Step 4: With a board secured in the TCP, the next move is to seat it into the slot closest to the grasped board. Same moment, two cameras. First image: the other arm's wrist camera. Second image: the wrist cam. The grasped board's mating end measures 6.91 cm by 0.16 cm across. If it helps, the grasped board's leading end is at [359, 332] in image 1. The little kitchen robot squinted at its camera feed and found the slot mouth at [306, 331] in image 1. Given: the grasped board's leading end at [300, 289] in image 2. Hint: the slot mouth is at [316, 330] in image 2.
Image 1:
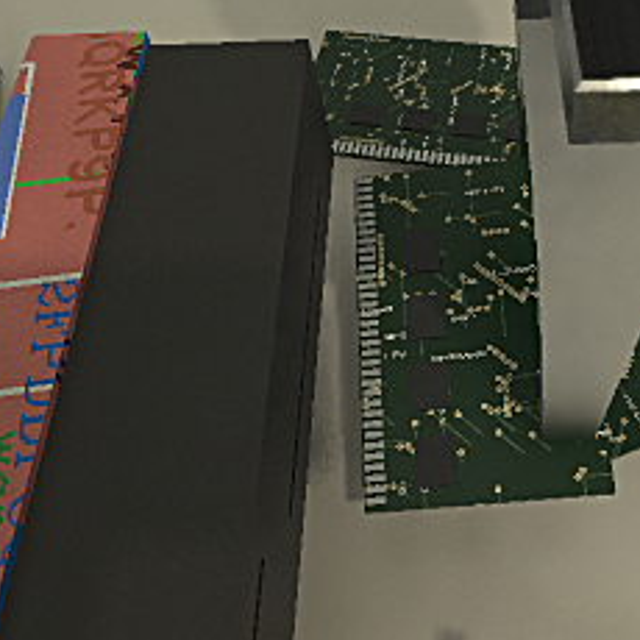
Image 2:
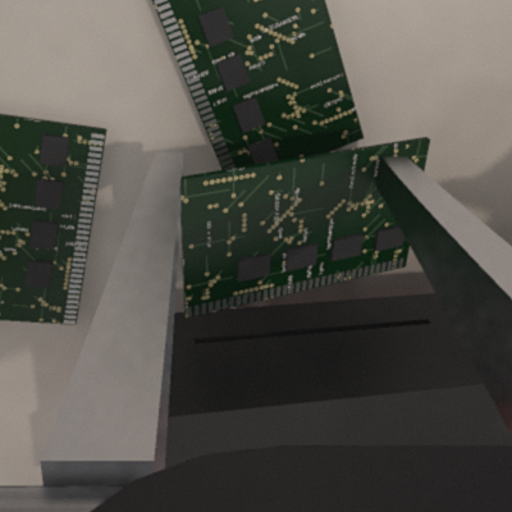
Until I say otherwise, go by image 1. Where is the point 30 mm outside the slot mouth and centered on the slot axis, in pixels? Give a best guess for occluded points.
[466, 328]
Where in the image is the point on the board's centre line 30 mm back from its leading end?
[512, 317]
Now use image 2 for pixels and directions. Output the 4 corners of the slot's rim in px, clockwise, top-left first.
[197, 338], [424, 319], [428, 324], [198, 343]
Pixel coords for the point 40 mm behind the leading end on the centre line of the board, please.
[311, 171]
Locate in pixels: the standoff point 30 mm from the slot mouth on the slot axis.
[327, 240]
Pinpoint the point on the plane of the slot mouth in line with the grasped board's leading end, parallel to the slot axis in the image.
[298, 314]
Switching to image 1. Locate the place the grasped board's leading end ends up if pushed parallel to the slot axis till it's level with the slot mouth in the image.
[314, 333]
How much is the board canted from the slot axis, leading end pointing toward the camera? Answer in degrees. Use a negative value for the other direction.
-3
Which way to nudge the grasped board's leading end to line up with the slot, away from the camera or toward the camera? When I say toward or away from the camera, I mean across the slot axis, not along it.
Toward
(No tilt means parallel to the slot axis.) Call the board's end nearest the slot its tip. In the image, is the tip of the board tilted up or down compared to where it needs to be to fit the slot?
down
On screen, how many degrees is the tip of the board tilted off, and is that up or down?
5°, down
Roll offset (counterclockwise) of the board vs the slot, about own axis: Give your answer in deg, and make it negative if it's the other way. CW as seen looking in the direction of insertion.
9
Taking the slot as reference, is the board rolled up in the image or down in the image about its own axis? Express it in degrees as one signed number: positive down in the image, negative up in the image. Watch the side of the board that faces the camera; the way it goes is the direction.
9
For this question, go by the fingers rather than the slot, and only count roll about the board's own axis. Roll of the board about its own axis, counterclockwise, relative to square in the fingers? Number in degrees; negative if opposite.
15
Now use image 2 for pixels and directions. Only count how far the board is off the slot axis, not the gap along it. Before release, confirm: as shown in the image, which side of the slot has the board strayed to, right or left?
Left
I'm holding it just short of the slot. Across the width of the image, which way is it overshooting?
To the left.
